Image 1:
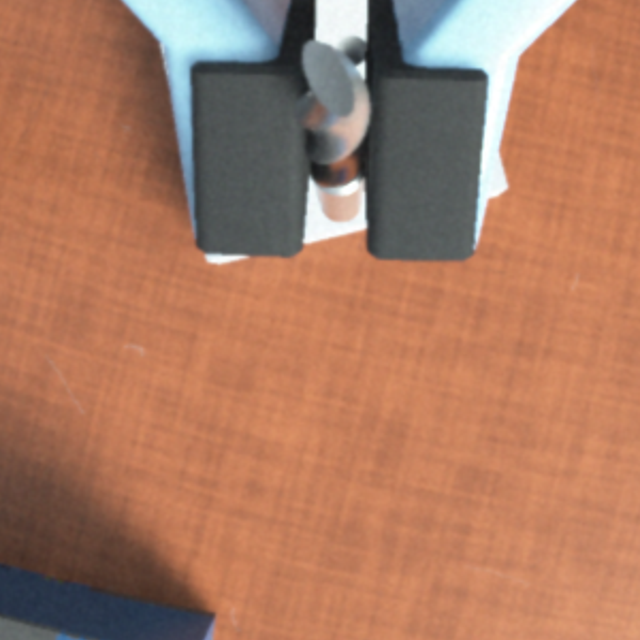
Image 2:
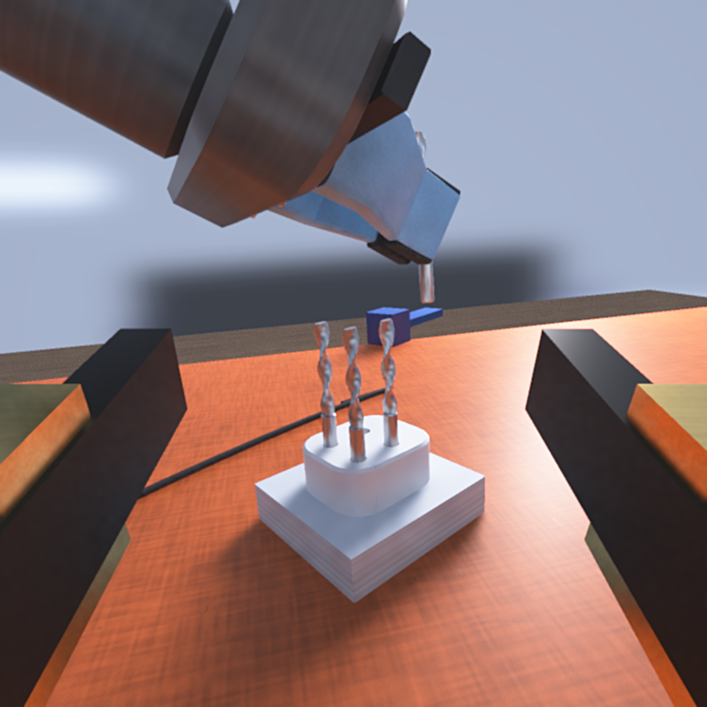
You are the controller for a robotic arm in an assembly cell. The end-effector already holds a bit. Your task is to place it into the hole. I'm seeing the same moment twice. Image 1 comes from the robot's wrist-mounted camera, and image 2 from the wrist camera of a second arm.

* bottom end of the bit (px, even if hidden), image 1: [340, 202]
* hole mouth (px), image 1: [351, 50]
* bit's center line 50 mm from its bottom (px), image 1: [331, 105]
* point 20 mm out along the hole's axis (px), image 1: [349, 17]
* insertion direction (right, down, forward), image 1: [0.00, 0.19, 0.98]
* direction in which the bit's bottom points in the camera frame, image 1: [-0.01, 0.22, 0.98]
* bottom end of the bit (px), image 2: [427, 302]
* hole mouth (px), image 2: [362, 431]
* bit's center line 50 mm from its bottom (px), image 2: [419, 155]
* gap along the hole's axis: 44.0 mm
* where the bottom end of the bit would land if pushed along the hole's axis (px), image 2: [429, 414]
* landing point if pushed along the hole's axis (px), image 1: [348, 226]

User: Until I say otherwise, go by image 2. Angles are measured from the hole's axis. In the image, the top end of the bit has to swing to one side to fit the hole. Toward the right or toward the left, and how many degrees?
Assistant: Toward the right, 2°

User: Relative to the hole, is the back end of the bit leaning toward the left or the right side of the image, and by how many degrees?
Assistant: Toward the left side, 2 degrees

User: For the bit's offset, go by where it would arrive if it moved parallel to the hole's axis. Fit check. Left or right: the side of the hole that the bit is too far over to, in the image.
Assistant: Right

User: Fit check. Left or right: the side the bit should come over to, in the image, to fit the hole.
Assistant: Left

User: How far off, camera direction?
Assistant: 14.2 mm too far from the camera.

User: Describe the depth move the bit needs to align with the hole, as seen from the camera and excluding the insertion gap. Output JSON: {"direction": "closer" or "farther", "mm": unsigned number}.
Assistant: {"direction": "closer", "mm": 14.2}

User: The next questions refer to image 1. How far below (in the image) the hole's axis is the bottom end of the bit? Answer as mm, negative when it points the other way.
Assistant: +29.0
